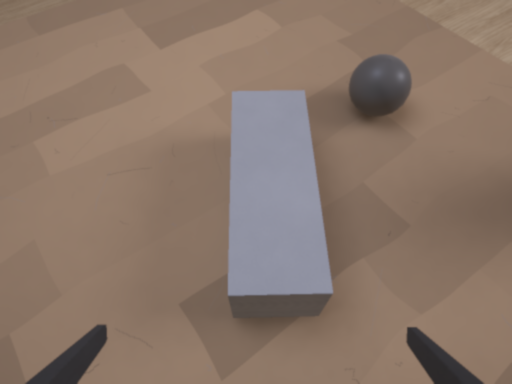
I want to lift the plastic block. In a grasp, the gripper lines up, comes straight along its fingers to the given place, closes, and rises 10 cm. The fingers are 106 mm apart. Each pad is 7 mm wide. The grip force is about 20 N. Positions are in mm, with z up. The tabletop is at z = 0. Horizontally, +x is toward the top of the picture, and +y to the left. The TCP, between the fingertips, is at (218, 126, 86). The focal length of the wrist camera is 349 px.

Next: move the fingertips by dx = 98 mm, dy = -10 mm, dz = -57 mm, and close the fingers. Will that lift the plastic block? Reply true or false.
true
